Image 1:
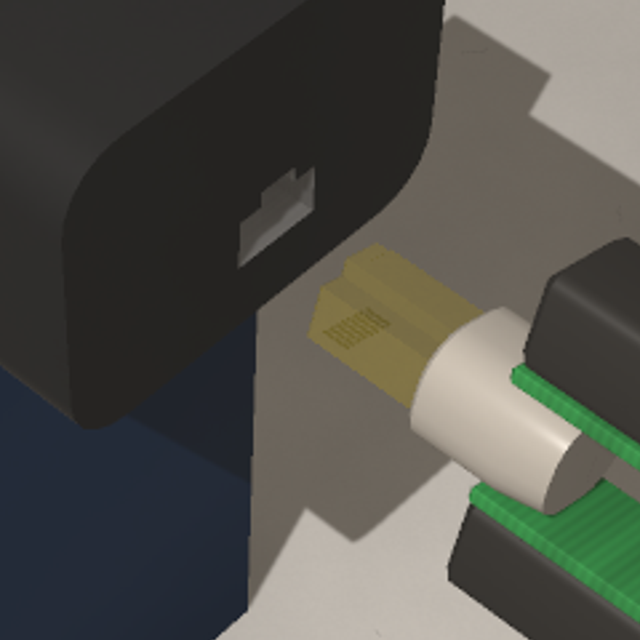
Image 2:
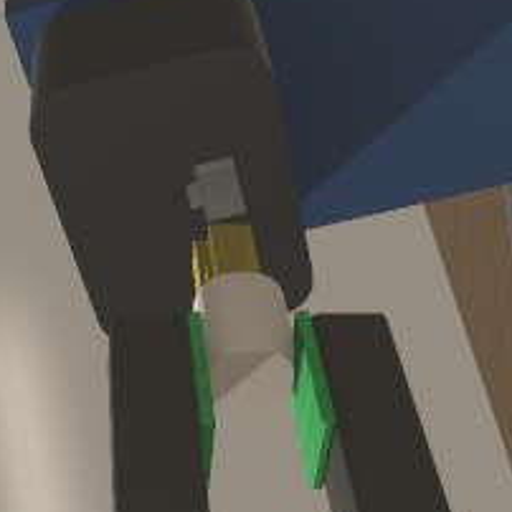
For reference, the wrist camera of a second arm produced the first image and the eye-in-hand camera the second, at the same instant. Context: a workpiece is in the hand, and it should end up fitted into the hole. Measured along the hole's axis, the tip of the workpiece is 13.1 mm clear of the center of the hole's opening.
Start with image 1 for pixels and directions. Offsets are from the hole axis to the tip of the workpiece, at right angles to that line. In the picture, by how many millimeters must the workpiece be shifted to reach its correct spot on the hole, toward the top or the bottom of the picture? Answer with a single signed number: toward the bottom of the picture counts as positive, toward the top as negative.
-2.2 mm

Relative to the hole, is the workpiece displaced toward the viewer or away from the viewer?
Toward the viewer

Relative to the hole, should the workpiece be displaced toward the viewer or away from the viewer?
Away from the viewer

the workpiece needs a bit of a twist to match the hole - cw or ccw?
ccw

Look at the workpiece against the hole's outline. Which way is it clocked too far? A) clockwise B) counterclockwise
A

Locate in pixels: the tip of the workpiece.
[348, 292]

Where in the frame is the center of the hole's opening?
[277, 216]

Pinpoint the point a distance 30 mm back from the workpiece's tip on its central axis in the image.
[573, 447]

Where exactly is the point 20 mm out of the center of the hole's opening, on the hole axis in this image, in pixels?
[418, 314]

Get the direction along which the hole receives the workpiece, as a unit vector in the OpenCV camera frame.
[-0.73, -0.57, 0.38]

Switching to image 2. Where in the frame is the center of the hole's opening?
[219, 189]

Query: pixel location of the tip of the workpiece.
[226, 251]

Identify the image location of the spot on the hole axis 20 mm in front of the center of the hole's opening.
[232, 260]

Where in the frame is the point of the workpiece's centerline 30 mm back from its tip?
[248, 377]

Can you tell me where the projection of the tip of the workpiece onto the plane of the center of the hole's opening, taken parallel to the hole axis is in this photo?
[218, 206]

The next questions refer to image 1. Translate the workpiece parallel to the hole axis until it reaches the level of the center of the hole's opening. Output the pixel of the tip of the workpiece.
[255, 228]

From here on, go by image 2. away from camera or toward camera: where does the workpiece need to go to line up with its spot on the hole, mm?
toward camera, 3.4 mm

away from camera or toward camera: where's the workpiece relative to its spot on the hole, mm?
away from camera, 3.4 mm

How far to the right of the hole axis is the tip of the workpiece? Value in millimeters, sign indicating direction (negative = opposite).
-0.6

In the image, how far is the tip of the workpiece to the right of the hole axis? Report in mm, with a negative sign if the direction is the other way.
-0.6
